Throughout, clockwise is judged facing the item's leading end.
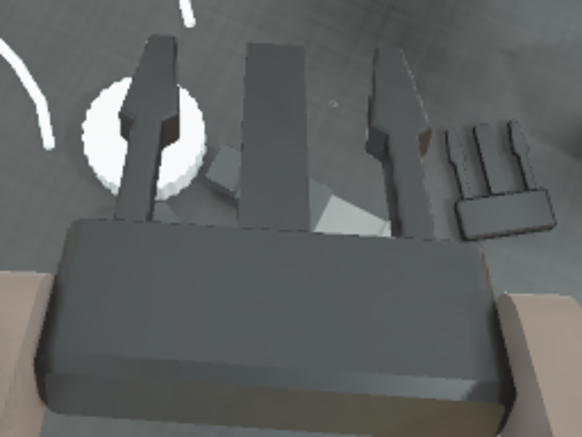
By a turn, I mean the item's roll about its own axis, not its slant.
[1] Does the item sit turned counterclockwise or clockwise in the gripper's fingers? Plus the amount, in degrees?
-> counterclockwise, 2 deg
